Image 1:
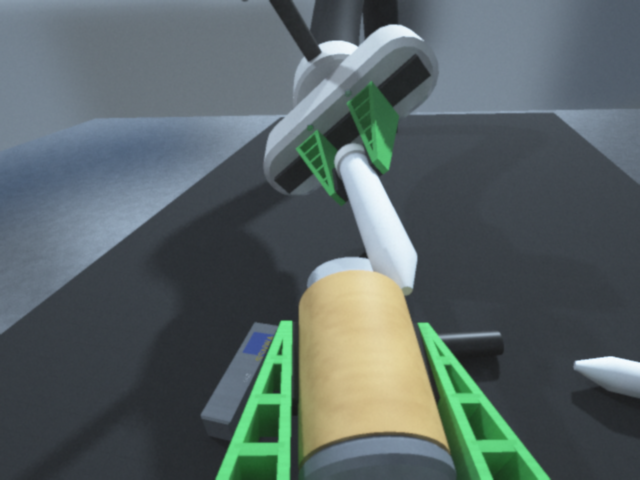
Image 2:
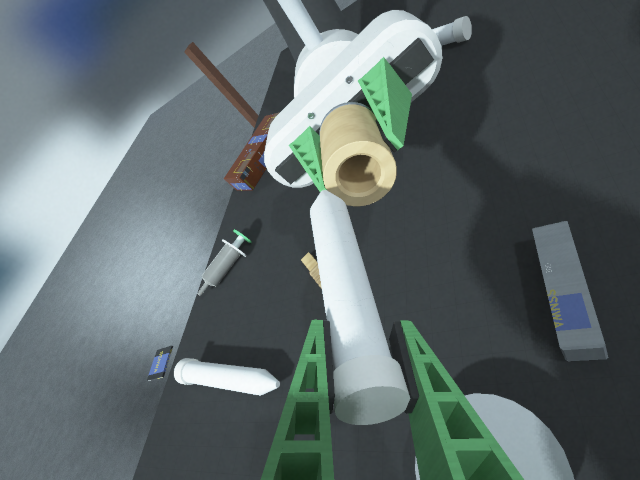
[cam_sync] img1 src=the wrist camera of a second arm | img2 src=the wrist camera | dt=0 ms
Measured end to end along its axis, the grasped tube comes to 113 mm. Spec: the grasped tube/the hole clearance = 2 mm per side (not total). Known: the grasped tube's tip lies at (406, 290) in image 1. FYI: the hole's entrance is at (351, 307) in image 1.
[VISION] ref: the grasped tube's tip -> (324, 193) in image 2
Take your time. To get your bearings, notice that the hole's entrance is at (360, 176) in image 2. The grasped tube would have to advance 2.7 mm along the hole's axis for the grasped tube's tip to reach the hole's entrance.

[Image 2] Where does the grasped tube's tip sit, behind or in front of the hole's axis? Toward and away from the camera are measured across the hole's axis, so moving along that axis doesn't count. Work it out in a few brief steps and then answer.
Image 2: tip at (324, 193), hole at (360, 176)
Image 1: tip at (406, 290), hole at (351, 307)
Let g be the gap along the axis, d the offset away from image 2's camera, and s the offset to the right in image 2
s ≈ -19.3 mm
In image 2 it looks 4.1 mm out along the axis: 0.5 g + 0.86 d + 0.09 s = 4.1
In image 1 it looks 3.3 mm out along the axis: 0.76 g - 0.61 d - 0.23 s = 3.3
Solving: g = 2.7 mm, d = 5.2 mm
So: behind
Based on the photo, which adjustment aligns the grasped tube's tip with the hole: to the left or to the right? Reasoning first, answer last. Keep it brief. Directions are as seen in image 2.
Tip at (324, 193), hole at (360, 176)
Gap along the axis ≈ 2.7 mm
Pushed straight in, it lands at (324, 191)
Its miss has a component of 37.7 px to the left
Scale that way ≈ 1.95 px/mm
Offset = 37.7 / 1.95 = 19.3 mm
So: right
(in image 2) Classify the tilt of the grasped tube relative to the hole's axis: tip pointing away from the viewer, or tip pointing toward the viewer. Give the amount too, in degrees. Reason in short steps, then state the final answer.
Tip at (324, 193)
50 mm back along its center line: (339, 258)
If it were straight, that would be at (329, 258)
The difference has a component of 1.8 px away from the viewer
At about 1.82 px/mm, that's 1.8 / 1.82 = 1.0 mm
Its back end leans asin(1.0 / 50) = 1° that way, so its tip points toward the viewer
So: 1° toward
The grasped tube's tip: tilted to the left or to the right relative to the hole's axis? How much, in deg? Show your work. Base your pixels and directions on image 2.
Tip at (324, 193)
50 mm back along its center line: (339, 258)
If it were straight, that would be at (329, 258)
The difference has a component of 9.0 px to the right
At about 2.43 px/mm, that's 9.0 / 2.43 = 3.7 mm
Its back end leans asin(3.7 / 50) = 4° that way, so its tip points to the left
So: 4° left
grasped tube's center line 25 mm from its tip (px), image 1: (388, 248)
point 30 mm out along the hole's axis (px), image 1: (343, 252)
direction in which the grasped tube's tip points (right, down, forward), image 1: [0.10, 0.58, -0.81]
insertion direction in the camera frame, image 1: [0.04, 0.62, -0.78]
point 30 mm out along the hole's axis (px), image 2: (368, 209)
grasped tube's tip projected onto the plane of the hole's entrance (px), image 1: (407, 296)
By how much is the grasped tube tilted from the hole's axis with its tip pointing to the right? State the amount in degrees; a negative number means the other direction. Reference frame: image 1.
4
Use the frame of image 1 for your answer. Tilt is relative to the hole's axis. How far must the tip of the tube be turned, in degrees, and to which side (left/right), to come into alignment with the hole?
4 degrees, left
